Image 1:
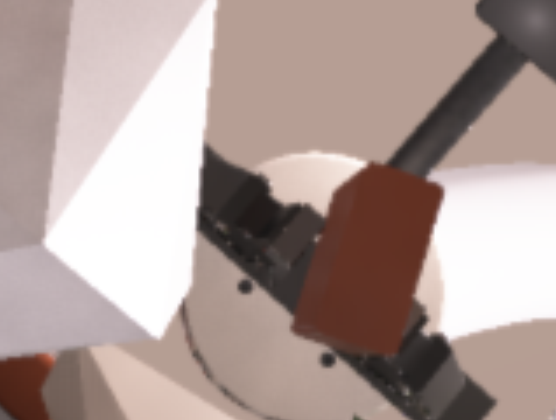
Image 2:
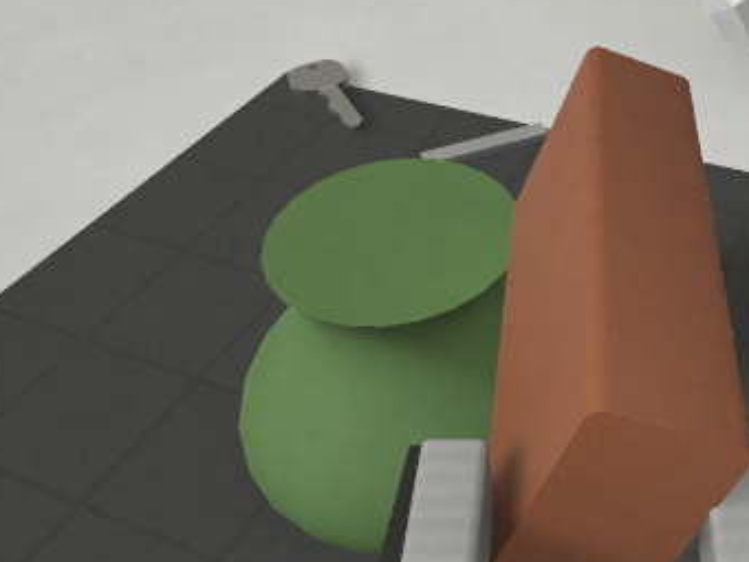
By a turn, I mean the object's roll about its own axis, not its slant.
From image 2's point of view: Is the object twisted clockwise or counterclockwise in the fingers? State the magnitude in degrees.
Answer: 22.7 degrees clockwise
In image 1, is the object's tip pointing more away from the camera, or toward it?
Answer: toward
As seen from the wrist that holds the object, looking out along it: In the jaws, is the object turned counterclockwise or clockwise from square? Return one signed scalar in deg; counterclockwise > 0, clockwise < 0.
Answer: -22.7
